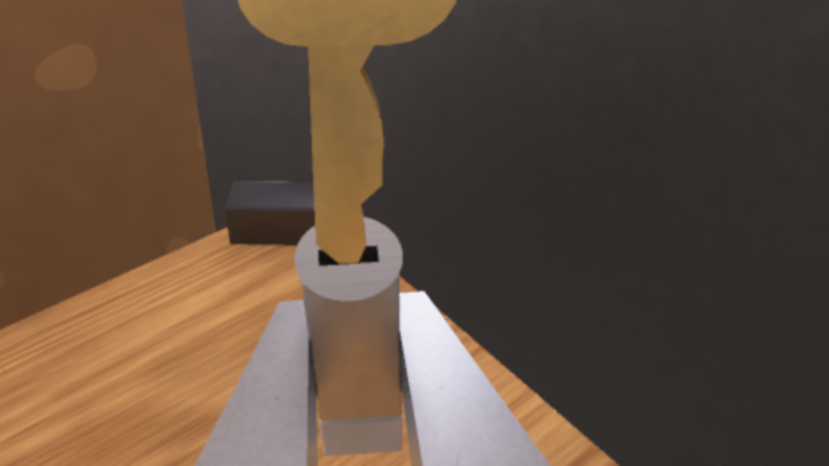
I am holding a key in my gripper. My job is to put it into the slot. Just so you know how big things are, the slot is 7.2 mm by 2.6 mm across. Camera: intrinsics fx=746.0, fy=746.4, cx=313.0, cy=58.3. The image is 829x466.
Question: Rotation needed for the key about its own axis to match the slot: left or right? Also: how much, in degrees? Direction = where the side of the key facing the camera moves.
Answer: 1 deg right
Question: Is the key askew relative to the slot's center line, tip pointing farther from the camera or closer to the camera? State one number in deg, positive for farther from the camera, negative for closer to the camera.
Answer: -1
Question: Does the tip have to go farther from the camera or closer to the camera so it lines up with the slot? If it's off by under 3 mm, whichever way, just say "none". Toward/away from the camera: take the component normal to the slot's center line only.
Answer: farther
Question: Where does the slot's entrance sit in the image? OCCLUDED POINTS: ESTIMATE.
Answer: (348, 256)
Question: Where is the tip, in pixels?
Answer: (348, 254)
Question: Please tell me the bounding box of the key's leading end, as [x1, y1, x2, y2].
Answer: [338, 246, 358, 263]
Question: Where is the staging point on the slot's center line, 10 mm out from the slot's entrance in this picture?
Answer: (343, 195)
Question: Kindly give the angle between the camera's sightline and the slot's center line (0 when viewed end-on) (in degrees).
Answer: 41
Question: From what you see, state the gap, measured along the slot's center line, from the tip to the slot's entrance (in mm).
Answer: 5.8
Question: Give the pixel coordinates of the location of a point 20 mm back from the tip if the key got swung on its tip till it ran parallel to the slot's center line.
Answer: (337, 112)
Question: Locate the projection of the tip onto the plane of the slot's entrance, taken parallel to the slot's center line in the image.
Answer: (350, 289)
